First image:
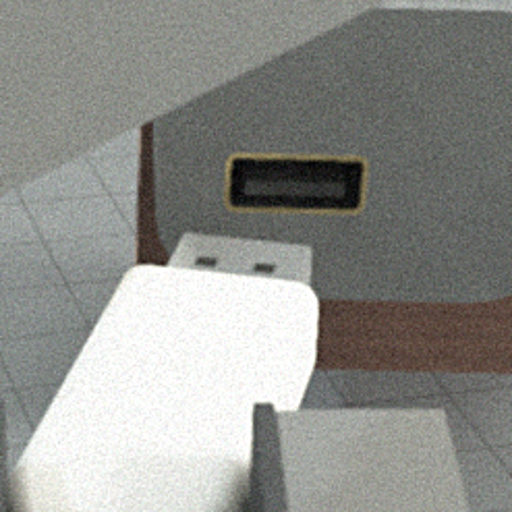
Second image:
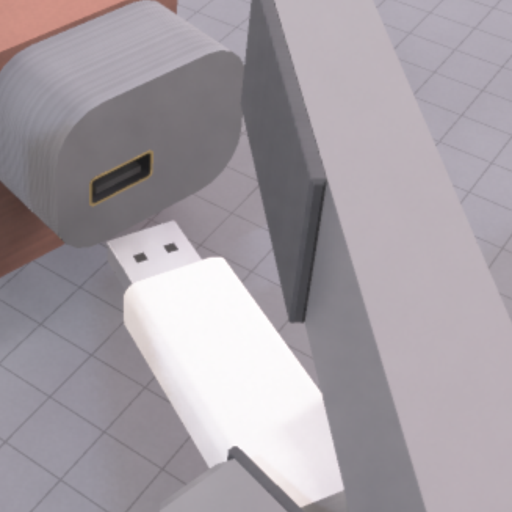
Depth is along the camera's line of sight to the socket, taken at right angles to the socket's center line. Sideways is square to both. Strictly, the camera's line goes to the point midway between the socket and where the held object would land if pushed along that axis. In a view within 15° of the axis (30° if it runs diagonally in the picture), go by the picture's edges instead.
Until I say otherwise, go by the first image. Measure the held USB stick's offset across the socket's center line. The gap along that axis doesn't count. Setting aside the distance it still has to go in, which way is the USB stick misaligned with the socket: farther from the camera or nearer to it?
Farther
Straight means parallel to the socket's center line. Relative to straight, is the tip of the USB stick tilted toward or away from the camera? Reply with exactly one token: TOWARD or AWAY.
AWAY
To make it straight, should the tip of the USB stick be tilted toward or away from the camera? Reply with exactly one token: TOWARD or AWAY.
TOWARD
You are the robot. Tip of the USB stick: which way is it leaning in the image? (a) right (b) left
a
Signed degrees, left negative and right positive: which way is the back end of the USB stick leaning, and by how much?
-14°
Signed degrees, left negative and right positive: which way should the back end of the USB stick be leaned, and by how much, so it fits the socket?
+14°
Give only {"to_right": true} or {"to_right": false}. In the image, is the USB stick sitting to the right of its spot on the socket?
{"to_right": false}
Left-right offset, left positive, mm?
5 mm
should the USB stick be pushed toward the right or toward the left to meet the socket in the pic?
toward the right
